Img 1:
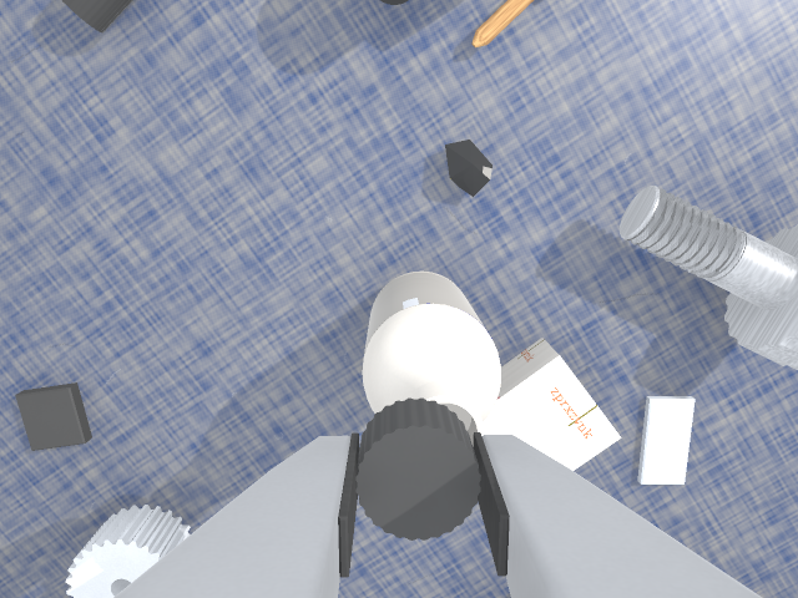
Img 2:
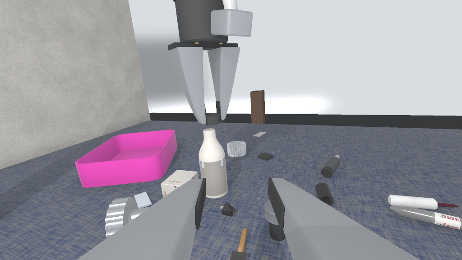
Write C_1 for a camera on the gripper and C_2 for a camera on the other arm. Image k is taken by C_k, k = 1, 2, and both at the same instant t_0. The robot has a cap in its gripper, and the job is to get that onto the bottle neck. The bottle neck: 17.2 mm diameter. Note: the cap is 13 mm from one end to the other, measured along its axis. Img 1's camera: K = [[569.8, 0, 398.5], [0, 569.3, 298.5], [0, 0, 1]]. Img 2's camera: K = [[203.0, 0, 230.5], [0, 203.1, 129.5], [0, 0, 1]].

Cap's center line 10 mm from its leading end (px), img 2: (211, 116)
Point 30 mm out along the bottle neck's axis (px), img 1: (461, 515)
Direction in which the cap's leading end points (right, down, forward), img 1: [-0.02, -0.20, 0.98]
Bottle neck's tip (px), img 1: (444, 434)
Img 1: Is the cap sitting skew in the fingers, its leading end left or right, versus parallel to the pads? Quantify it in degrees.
0°
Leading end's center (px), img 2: (212, 123)
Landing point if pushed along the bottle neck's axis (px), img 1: (413, 432)
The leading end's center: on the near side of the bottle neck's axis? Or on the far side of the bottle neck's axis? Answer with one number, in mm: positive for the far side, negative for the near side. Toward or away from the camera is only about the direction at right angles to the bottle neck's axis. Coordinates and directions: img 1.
-1.3
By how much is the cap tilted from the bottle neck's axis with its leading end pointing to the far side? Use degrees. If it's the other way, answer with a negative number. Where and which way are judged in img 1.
0
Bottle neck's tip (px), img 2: (209, 129)
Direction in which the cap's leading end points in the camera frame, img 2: [0.07, 0.96, 0.28]
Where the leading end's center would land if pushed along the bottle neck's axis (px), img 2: (213, 128)
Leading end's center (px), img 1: (415, 450)
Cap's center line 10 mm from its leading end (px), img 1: (417, 476)
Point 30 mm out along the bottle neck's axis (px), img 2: (206, 109)
